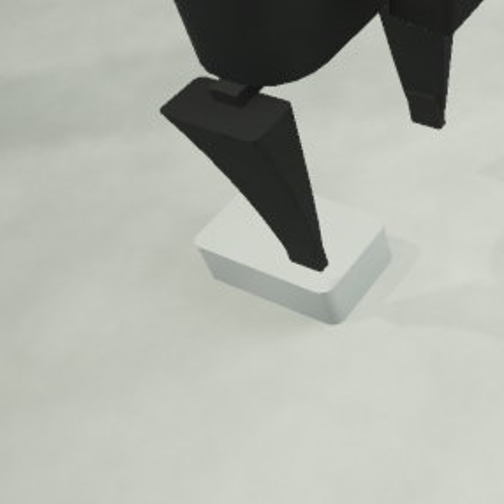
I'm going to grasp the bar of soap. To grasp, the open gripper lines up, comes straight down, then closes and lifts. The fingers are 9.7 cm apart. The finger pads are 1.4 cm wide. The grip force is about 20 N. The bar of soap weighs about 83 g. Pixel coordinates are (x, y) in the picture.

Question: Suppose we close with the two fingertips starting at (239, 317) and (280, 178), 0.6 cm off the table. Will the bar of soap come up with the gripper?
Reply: Yes
